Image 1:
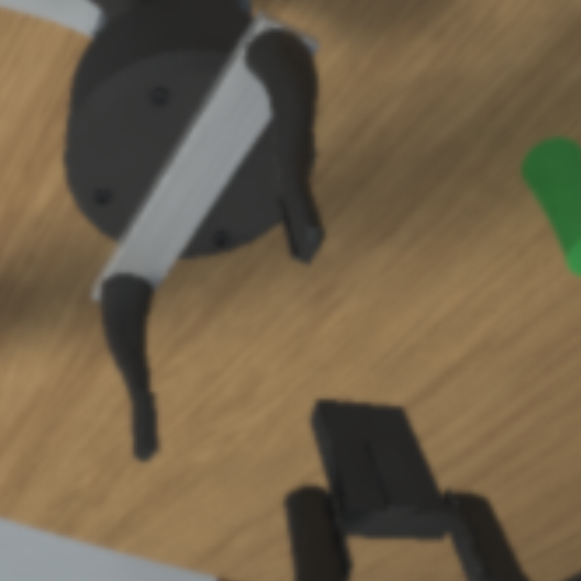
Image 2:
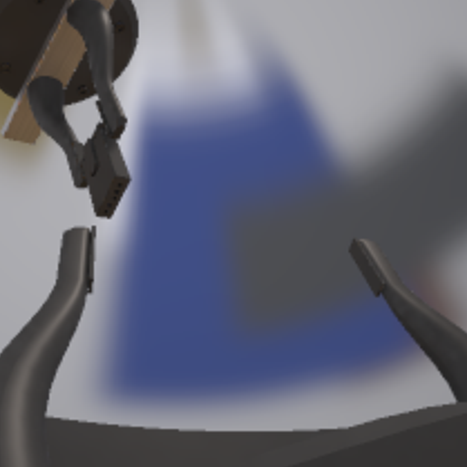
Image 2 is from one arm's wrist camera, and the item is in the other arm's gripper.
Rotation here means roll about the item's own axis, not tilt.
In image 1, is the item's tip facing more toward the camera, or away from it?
away

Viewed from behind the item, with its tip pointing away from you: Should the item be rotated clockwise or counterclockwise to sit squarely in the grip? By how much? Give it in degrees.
counterclockwise, 5°

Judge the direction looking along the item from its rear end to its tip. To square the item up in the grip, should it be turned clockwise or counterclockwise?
counterclockwise

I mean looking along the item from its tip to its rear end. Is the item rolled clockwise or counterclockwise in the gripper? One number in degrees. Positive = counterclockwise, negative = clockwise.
+5
